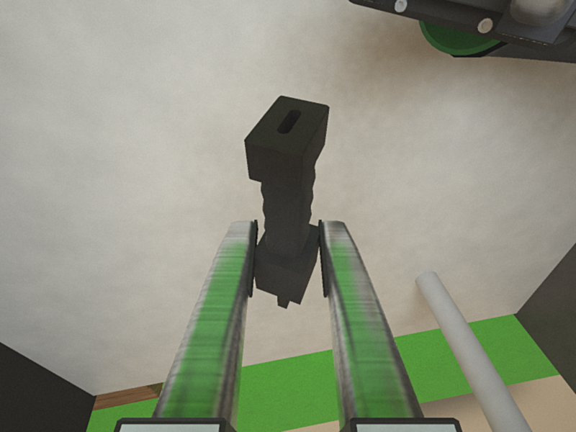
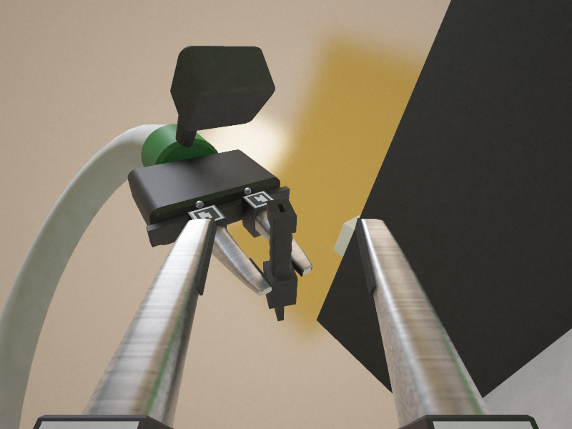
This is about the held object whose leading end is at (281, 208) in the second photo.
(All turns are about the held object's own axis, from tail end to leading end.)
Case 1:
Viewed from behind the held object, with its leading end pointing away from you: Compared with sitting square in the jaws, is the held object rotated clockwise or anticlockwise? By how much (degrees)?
Anticlockwise, 21.4°

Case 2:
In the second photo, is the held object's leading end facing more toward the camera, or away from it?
Toward
